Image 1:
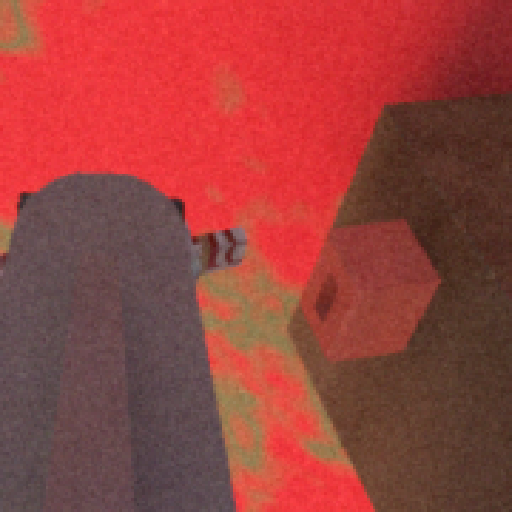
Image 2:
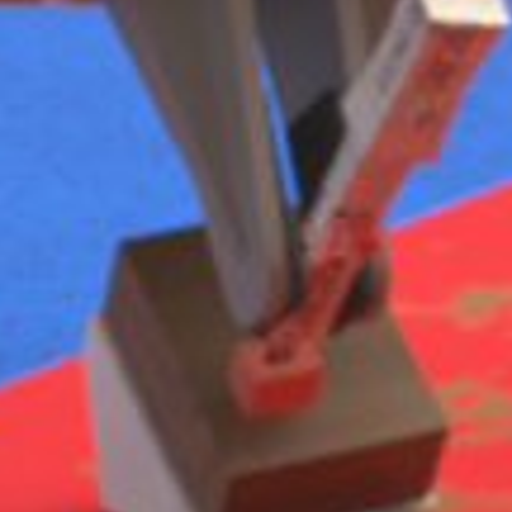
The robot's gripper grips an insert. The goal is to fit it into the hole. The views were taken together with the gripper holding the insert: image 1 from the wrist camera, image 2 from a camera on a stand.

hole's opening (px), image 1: [326, 297]
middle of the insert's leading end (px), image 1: [241, 245]
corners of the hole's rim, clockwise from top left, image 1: [330, 269], [339, 287], [322, 323], [313, 306]
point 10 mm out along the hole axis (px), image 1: [219, 312]
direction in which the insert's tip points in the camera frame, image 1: [0.96, -0.20, 0.19]
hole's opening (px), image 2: [280, 356]
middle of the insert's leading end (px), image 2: [278, 350]
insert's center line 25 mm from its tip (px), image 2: [342, 224]
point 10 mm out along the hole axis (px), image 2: [293, 308]
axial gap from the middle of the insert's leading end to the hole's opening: 7.2 mm
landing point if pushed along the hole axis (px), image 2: [269, 384]
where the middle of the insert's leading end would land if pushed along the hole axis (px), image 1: [318, 236]

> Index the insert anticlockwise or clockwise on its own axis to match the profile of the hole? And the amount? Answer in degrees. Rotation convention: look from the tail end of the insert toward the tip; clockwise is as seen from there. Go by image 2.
Can't tell exactly from this view: somewhere between 4° clockwise and 24° anticlockwise. A closer look or another angle would help.

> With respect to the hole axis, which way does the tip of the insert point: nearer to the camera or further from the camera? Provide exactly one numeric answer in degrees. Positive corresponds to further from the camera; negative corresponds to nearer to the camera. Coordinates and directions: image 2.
-5

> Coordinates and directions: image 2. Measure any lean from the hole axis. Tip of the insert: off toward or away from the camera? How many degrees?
Toward, 5°

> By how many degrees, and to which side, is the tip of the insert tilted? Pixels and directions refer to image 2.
9° to the left

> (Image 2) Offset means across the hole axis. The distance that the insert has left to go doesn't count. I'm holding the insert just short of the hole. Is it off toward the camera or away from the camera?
It's off toward the camera.

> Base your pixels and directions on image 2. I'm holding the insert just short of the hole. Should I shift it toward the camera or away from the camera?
I should shift it away from the camera.

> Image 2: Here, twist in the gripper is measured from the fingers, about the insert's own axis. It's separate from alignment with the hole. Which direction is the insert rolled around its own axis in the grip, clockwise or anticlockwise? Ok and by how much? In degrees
Hard to tell from this view: probably between 12° clockwise and 16° anticlockwise. A closer look or another angle would help.
